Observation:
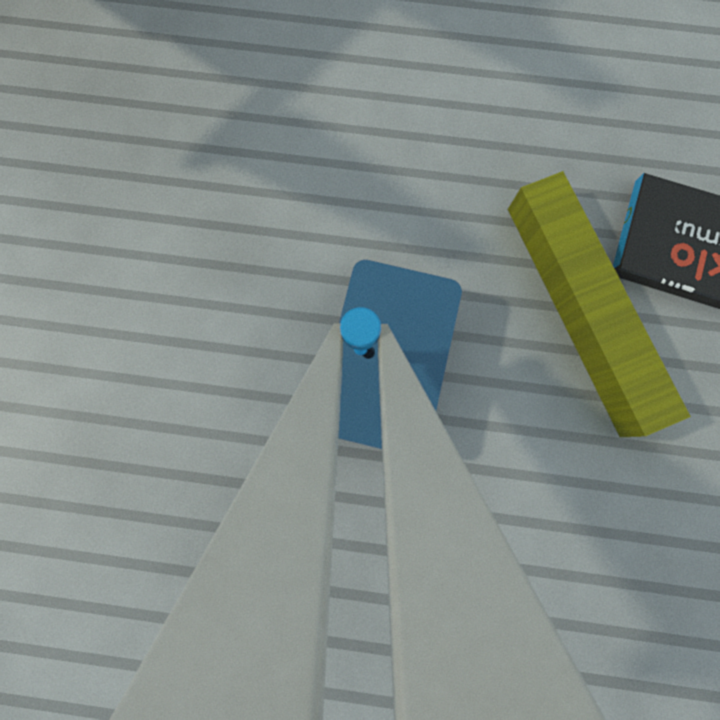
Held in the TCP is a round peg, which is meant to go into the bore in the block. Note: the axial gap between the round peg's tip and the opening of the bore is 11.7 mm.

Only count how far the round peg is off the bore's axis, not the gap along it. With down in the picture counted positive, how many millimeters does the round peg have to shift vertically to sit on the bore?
-1.1 mm
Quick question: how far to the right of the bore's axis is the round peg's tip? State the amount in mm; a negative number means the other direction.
-2.6
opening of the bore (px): [368, 352]
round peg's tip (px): [360, 348]
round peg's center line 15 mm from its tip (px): [360, 337]
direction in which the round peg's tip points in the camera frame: [0.00, 0.17, 0.99]
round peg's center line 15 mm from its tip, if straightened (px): [360, 337]
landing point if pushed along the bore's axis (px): [360, 355]
